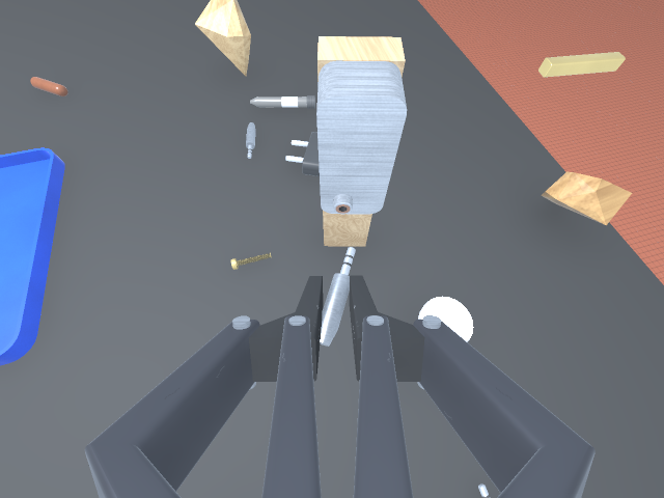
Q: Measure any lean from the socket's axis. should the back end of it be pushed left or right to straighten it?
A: right

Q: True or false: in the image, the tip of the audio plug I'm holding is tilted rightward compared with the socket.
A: True

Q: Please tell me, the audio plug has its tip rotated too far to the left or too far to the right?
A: Too far to the right.

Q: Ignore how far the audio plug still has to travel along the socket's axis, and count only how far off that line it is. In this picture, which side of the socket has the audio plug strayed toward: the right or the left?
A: It has strayed toward the right.

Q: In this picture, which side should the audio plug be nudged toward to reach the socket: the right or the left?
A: It should be nudged toward the left.
